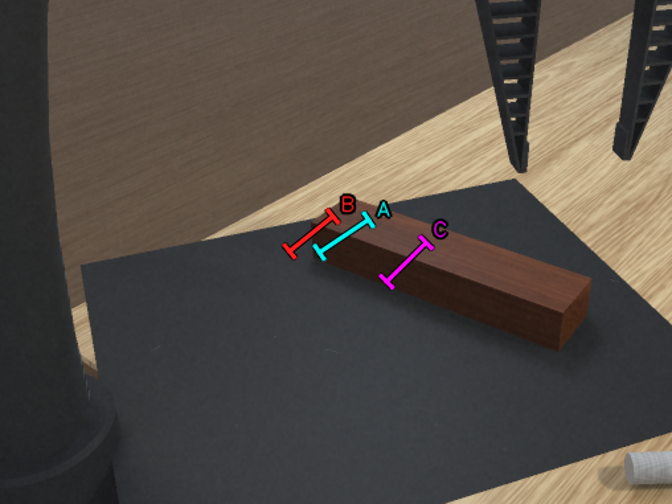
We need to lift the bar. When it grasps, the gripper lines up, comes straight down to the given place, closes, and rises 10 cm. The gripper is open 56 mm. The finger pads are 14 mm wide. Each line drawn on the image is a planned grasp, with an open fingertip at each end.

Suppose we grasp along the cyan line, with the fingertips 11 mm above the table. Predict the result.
It's held firmly, and lifts cleanly.
